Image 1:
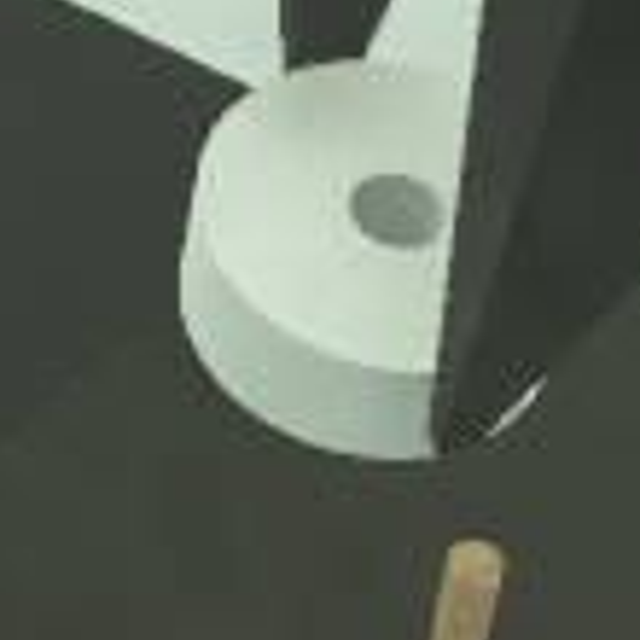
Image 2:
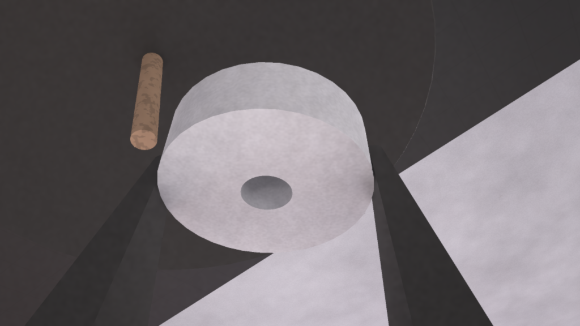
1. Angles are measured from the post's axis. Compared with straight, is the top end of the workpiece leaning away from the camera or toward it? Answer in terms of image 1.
Toward
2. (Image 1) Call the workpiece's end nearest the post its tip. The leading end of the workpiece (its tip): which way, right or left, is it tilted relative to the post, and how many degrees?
Left, 8°
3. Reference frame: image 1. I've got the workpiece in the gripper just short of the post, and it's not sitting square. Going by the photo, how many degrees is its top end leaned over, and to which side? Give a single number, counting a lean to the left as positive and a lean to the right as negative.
-8°
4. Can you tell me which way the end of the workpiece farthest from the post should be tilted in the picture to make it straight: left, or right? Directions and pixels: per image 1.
Left
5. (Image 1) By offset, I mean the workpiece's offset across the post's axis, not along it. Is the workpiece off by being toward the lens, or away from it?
Away from the lens, 25.1 mm.
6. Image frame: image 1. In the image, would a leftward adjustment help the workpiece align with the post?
No
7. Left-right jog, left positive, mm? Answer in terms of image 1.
-17.2 mm
